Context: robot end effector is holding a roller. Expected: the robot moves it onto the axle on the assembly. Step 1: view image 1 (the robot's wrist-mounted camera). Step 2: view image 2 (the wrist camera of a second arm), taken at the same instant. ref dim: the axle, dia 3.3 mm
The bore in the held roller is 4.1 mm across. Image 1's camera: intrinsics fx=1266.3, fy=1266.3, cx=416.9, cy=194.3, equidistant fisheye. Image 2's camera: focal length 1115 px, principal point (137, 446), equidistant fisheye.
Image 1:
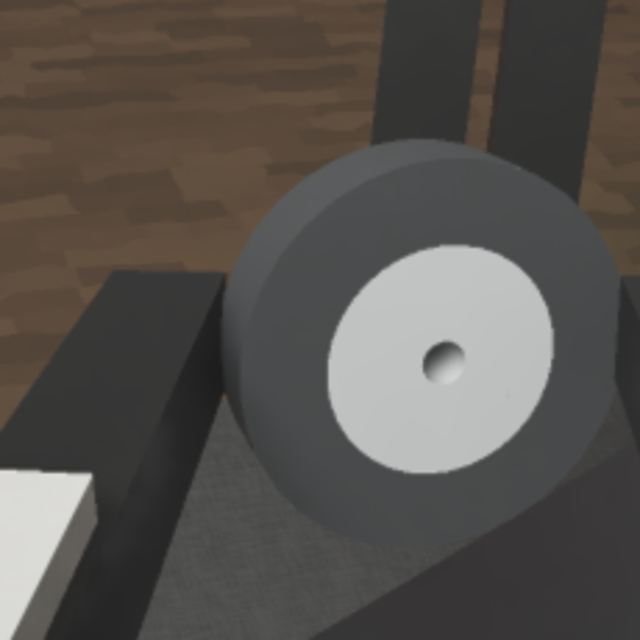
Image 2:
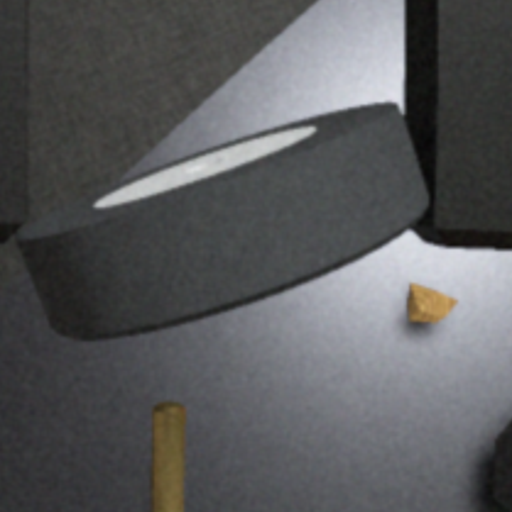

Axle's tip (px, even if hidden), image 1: (464, 316)
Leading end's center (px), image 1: (405, 328)
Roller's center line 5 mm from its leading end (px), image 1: (424, 345)
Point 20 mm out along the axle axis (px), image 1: (470, 385)
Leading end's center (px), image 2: (240, 264)
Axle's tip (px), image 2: (169, 404)
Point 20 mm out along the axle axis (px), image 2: (172, 199)
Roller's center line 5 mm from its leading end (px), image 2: (222, 213)
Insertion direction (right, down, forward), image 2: [-0.01, 0.96, 0.29]
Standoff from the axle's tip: 14 mm
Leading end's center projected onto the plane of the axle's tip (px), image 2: (235, 413)
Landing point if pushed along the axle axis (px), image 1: (408, 284)

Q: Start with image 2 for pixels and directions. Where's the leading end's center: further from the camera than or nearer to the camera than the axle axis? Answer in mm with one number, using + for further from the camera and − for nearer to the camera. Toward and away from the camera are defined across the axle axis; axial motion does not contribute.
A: -3

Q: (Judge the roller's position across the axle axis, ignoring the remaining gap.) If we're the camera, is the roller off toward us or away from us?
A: toward us

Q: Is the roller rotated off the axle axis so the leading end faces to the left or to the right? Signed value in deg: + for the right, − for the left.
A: 20.7

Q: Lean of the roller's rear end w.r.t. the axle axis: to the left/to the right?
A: Left

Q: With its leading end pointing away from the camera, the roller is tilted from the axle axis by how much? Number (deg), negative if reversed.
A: 2.8

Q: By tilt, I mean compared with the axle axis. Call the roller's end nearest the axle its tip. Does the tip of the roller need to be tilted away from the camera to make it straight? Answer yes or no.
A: no

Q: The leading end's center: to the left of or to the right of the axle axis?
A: Right

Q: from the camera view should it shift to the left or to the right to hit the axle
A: to the left

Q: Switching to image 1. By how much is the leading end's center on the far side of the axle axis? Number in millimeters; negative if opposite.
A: -4

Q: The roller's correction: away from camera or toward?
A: Away from the camera.
